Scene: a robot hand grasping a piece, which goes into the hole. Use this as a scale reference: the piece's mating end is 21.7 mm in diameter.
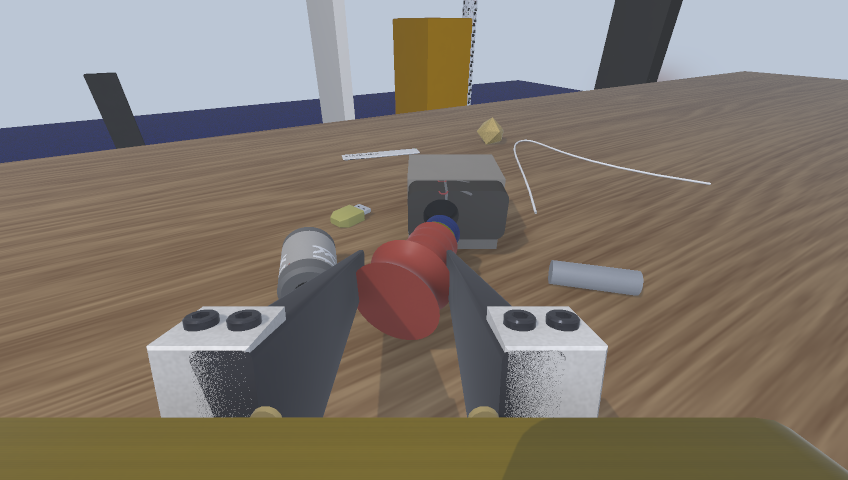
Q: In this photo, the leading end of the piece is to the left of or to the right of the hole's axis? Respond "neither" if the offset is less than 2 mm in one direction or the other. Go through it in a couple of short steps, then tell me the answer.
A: Leading end at (442, 230), hole at (441, 215)
Gap along the axis ≈ 14.5 mm
Pushed straight in, it lands at (441, 219)
Its miss has a component of 0.0 px to the right
Scale that way ≈ 1.62 px/mm
Offset = 0.0 / 1.62 = 0.0 mm
Answer: neither
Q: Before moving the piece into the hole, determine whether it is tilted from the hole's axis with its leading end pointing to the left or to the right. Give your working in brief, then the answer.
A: Leading end at (442, 230)
50 mm back along its center line: (409, 280)
If it were straight, that would be at (448, 283)
The difference has a component of 38.9 px to the left
At about 2.12 px/mm, that's 38.9 / 2.12 = 18.3 mm
Its tail end leans asin(18.3 / 50) = 21° that way, so its leading end points to the right
Answer: Right
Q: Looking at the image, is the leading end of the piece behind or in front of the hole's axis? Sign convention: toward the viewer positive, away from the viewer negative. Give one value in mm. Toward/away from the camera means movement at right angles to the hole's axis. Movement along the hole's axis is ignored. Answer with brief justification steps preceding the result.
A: Leading end at (442, 230), hole at (441, 215)
Gap along the axis ≈ 14.5 mm
Pushed straight in, it lands at (441, 219)
Its miss has a component of 3.6 px away from the viewer
Scale that way ≈ 1.44 px/mm
Offset = 3.6 / 1.44 = 2.5 mm
Answer: -2.5
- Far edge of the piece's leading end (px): (444, 245)
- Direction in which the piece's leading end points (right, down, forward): [0.37, -0.50, 0.78]
